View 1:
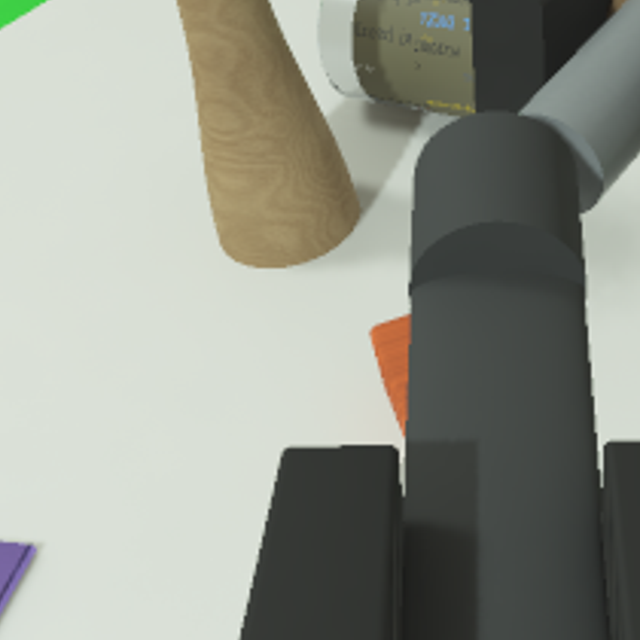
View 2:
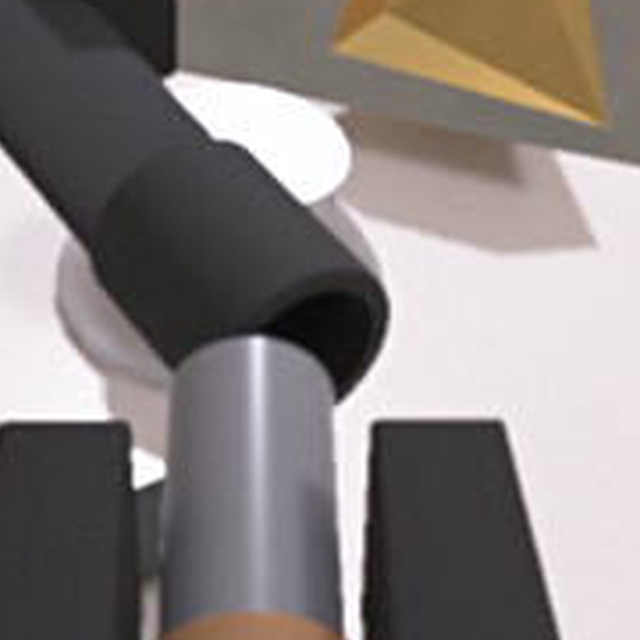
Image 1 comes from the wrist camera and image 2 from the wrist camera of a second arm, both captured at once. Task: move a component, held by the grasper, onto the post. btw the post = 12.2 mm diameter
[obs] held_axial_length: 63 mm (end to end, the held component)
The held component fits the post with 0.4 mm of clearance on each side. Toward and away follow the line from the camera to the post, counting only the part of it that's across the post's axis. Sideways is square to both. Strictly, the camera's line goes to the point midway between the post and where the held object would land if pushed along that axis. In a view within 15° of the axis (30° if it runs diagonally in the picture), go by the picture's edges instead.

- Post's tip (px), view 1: [550, 165]
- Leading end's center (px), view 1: [495, 178]
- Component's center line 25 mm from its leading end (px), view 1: [498, 341]
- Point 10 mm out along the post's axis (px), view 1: [500, 220]
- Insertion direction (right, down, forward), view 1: [0.53, -0.60, 0.60]
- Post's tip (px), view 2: [250, 399]
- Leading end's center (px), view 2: [302, 359]
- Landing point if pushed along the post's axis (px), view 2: [304, 400]
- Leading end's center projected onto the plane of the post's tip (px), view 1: [517, 155]
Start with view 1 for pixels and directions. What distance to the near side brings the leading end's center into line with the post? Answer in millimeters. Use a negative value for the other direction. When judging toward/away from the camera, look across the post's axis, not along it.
2
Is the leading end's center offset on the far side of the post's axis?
Yes
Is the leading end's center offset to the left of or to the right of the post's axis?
Left
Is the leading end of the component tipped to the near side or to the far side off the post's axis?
Far side
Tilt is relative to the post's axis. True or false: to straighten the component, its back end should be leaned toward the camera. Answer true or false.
false
